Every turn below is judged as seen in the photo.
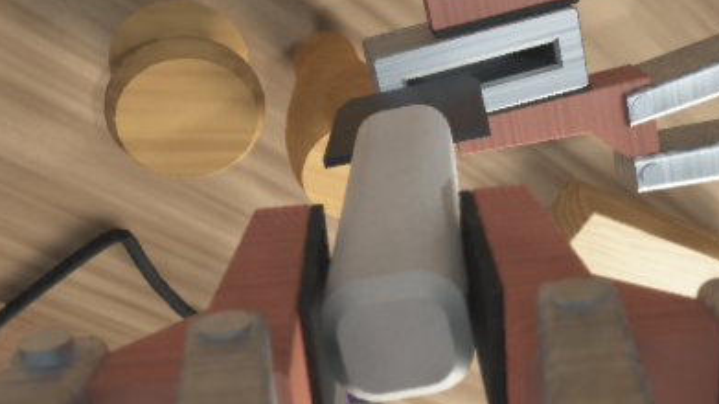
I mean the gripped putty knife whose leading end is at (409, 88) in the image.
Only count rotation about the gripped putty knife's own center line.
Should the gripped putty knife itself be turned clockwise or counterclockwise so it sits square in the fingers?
Clockwise
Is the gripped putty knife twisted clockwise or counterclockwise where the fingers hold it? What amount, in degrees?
Counterclockwise, 7°
